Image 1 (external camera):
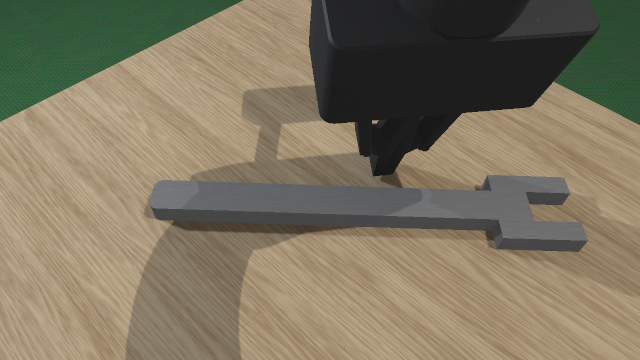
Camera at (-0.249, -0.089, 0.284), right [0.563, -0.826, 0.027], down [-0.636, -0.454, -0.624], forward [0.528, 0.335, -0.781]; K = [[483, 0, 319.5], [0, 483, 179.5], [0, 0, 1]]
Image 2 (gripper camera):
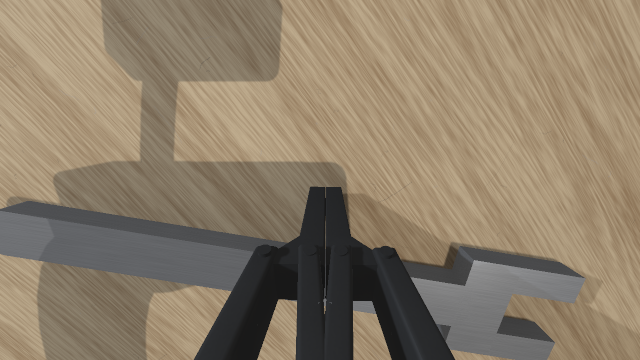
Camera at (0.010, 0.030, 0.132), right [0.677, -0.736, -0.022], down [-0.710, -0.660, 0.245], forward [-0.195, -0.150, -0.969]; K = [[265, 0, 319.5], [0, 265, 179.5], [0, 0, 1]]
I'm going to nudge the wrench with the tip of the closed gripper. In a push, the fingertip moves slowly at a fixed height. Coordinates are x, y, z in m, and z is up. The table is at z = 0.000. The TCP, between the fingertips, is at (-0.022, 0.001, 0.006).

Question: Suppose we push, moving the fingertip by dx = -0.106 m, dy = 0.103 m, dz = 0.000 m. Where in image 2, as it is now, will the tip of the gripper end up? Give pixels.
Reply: (43, 215)

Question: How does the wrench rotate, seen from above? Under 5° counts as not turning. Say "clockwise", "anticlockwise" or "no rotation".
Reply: no rotation
